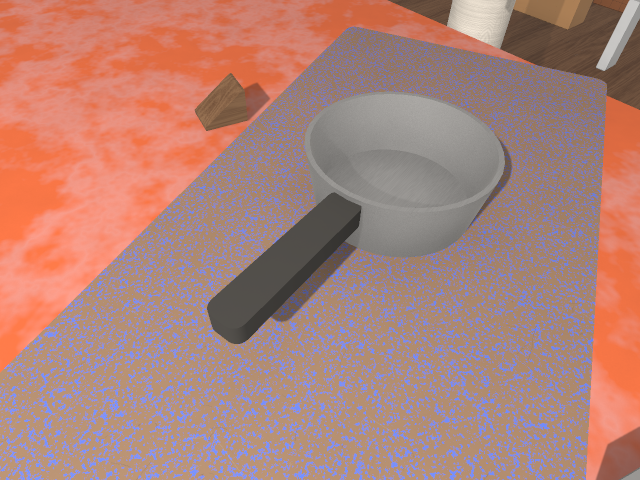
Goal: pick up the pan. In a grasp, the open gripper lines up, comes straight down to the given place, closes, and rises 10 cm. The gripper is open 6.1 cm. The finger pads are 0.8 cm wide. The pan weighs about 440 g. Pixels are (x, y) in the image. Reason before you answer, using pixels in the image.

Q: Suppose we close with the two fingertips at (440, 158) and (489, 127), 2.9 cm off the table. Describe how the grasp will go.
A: Way in: clear.
The fingers overlap it by 2.0 cm from their tips.
Width at the pads: 0.9 cm
Once gripped, the pads press on it about 10° from head-on.
Weight: about 440 g
Center of mass: (390, 184), 6.8 cm horizontally from the middle of where it's gripped
That's more twist than the pads can resist.
Answer: It swings in the fingers, since they grip too far from its center of mass.
